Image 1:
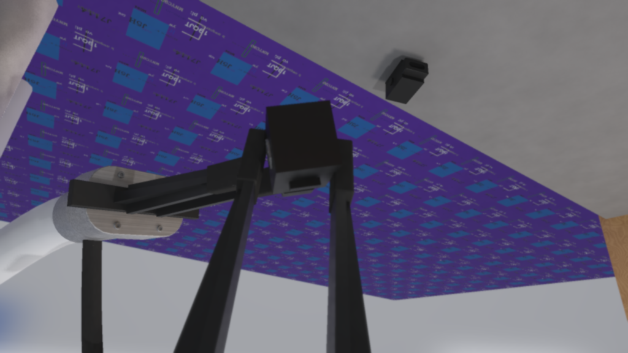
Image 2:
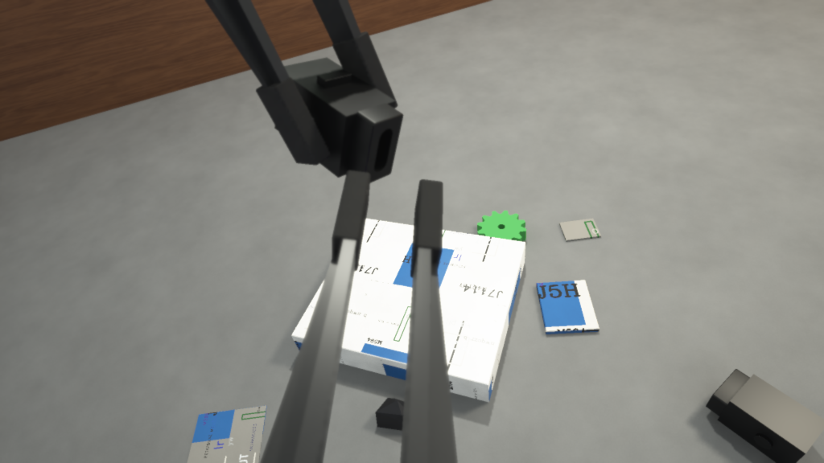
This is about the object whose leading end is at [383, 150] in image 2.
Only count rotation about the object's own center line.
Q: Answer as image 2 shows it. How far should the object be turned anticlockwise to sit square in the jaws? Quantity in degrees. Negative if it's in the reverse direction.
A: 16
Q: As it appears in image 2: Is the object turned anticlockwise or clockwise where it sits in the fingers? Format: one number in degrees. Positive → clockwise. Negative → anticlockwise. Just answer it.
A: 16
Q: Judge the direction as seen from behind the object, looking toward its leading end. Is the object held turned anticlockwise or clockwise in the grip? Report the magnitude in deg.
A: Anticlockwise, 16°
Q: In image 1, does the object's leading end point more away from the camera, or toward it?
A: Away
